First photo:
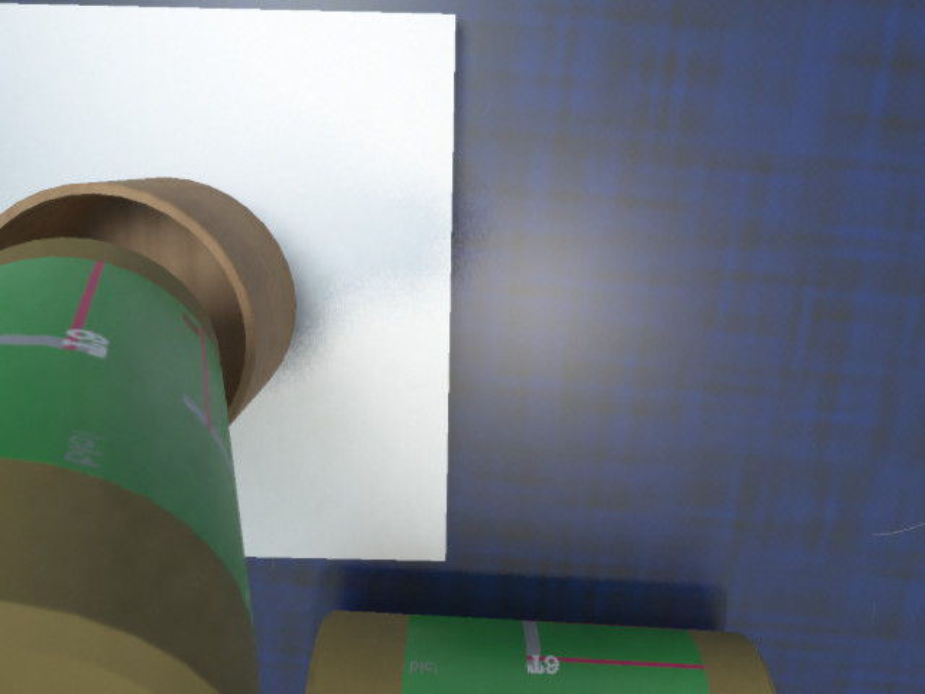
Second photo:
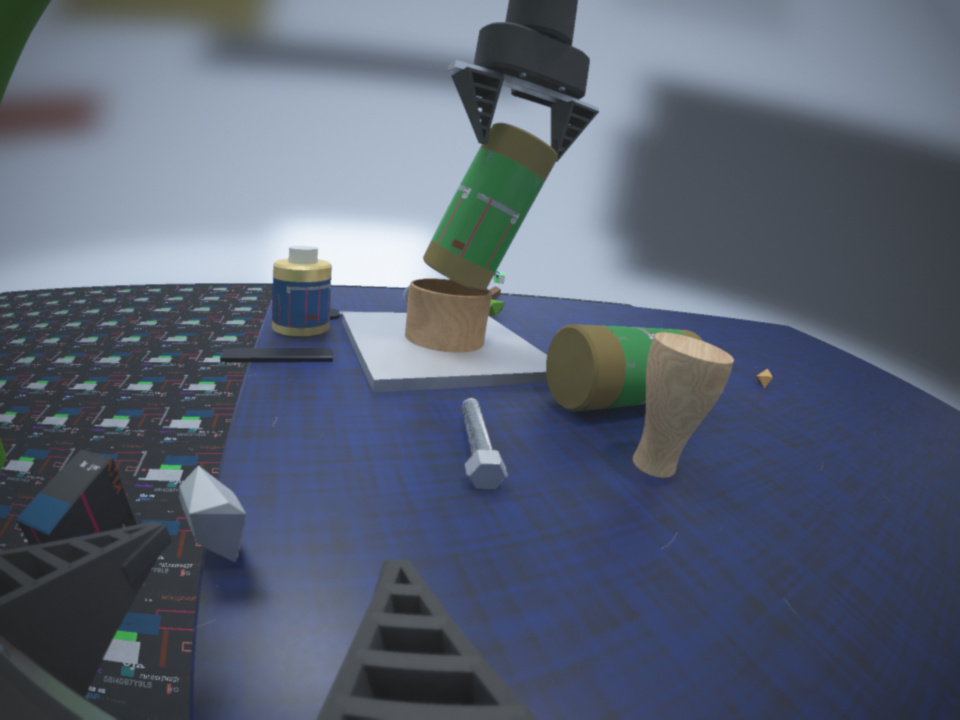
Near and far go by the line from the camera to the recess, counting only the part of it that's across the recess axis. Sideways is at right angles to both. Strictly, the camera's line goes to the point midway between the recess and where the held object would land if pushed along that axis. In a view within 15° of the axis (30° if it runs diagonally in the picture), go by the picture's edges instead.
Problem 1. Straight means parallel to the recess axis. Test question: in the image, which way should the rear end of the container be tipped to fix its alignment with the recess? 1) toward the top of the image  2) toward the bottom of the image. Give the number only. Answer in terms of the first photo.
1
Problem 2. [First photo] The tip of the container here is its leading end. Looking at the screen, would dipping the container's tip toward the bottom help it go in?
Yes
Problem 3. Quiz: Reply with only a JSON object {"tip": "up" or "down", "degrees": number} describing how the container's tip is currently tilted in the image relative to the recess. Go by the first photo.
{"tip": "up", "degrees": 15}
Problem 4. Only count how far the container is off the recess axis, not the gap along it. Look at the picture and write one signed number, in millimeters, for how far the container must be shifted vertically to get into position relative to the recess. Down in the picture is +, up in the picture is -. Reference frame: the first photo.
-3.3 mm
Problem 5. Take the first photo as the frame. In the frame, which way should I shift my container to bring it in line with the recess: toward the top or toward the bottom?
top
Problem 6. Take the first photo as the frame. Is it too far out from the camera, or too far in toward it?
Too far out from the camera, 3.1 mm.
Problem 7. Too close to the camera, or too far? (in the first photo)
Too far.
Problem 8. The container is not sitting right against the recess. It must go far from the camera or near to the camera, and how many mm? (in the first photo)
Near to the camera, by 3.1 mm.
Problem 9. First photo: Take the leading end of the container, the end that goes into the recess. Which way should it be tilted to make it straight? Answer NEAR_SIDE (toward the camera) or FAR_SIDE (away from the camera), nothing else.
NEAR_SIDE
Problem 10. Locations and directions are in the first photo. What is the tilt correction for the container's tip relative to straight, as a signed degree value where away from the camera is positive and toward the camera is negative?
-13°
